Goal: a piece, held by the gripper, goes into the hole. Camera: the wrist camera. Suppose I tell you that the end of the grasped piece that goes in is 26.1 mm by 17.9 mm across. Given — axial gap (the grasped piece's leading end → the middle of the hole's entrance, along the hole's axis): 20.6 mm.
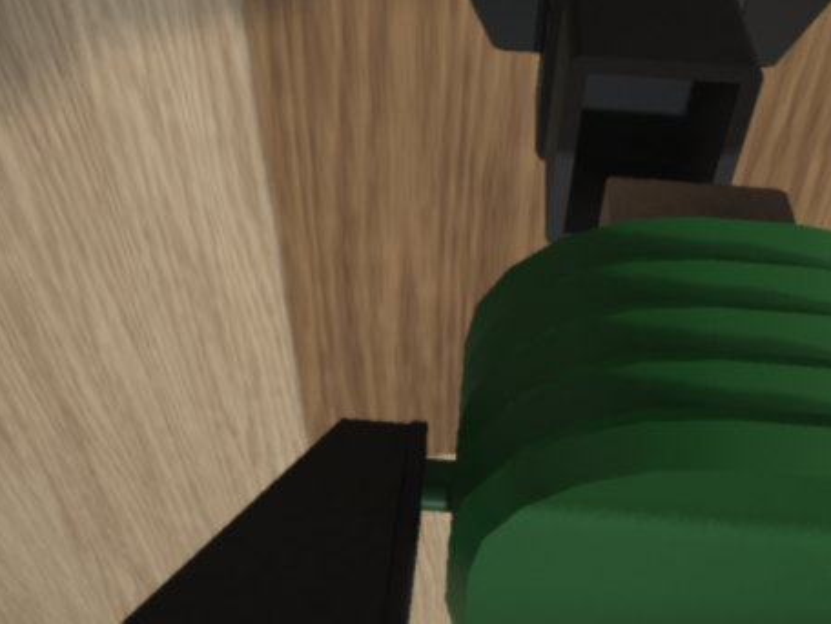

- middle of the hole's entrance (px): x=645, y=164
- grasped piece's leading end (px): x=670, y=267
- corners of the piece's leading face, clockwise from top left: x=609, y=176, x=777, y=188, x=722, y=345, x=580, y=334
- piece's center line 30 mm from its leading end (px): x=708, y=520
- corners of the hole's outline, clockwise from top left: x=587, y=73, x=741, y=83, x=695, y=242, x=562, y=233
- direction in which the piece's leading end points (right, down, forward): [0.07, -0.65, 0.76]
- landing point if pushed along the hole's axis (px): x=652, y=151
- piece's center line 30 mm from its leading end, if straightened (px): x=708, y=520
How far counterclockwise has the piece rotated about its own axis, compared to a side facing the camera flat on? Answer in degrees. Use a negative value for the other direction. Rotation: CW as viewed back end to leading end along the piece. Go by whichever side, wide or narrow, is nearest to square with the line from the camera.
-16
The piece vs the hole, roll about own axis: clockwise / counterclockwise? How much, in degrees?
0 degrees
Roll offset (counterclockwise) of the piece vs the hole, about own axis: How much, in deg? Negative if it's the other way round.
0
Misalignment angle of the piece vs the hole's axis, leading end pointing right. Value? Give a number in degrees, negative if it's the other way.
0
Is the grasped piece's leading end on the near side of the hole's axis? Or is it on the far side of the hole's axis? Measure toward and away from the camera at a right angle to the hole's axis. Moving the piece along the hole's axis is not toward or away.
near side
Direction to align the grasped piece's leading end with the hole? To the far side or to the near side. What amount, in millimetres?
far side, 1.9 mm
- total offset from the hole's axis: 2.2 mm
